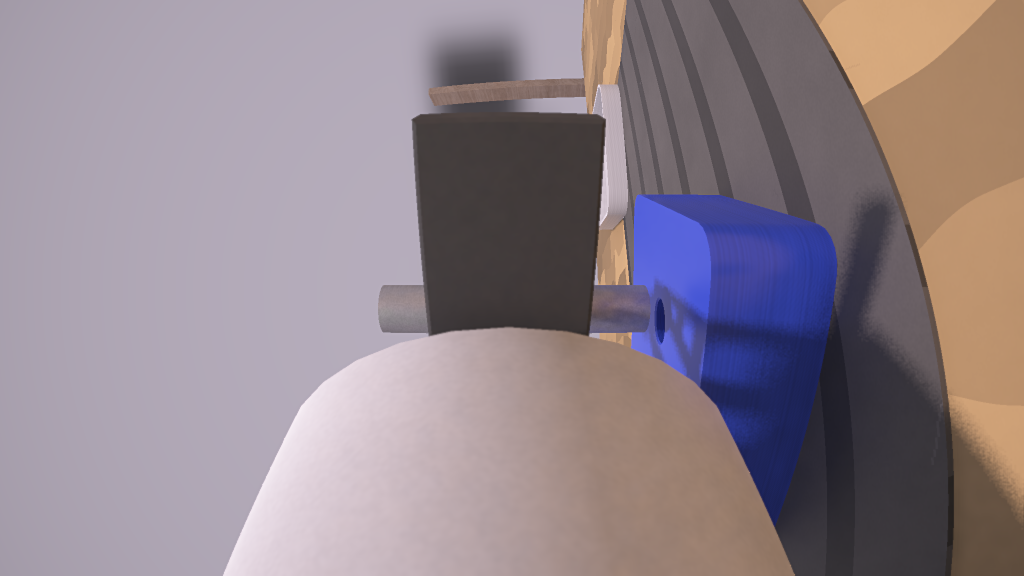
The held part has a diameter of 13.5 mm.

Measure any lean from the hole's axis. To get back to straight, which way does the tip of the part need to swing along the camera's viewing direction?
Toward the camera
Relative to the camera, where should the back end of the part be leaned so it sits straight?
Away from the camera
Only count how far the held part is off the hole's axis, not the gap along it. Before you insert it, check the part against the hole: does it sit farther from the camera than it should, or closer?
Closer
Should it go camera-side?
No.
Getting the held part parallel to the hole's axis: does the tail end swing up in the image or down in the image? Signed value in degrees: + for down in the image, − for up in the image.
1
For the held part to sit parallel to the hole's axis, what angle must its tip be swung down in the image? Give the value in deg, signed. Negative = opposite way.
-1
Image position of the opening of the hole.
(659, 321)
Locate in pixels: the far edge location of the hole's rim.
(654, 320)
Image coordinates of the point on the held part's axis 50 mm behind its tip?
(466, 309)
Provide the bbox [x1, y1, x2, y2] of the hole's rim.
[654, 298, 664, 343]
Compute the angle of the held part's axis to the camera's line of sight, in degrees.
73 degrees
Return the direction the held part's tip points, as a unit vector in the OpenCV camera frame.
[1.00, 0.00, 0.00]
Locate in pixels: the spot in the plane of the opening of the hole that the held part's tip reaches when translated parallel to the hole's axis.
(668, 307)
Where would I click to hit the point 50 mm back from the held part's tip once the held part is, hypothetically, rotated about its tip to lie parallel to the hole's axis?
(468, 312)
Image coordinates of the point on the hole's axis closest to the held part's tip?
(636, 321)
